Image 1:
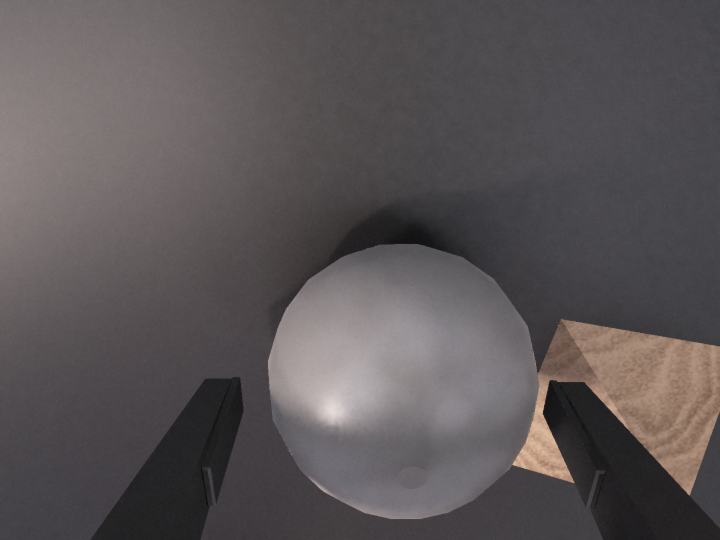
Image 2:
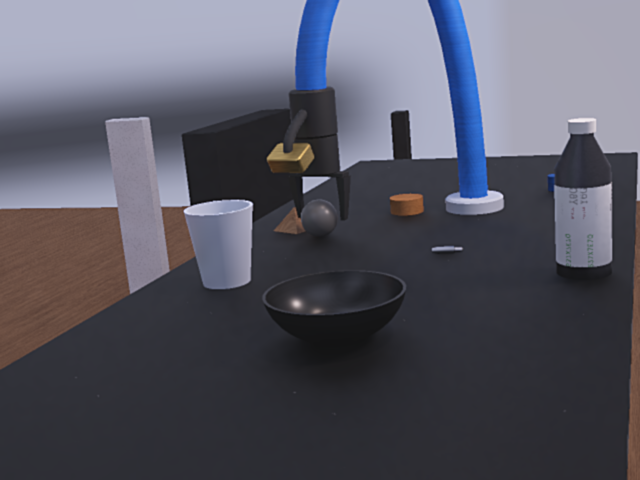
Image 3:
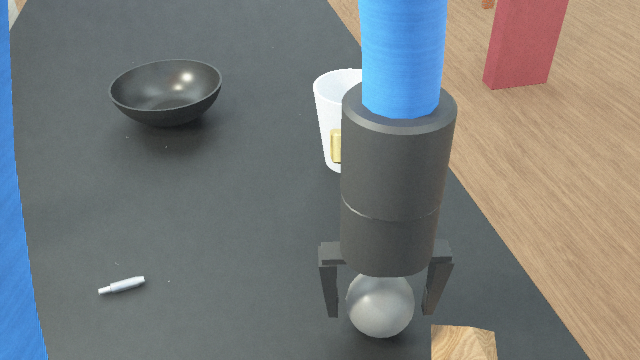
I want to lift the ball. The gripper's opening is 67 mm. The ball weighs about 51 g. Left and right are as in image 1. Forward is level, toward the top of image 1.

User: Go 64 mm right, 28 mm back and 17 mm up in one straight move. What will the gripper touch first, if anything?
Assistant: The ball
